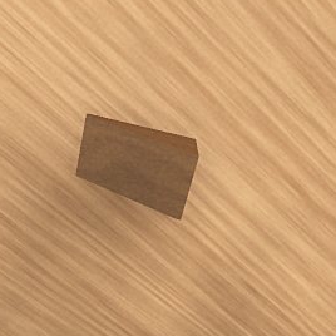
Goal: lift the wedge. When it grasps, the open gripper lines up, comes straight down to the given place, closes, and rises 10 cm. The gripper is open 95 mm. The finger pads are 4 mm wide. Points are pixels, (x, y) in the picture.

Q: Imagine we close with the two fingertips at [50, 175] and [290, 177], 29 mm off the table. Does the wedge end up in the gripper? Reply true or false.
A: false
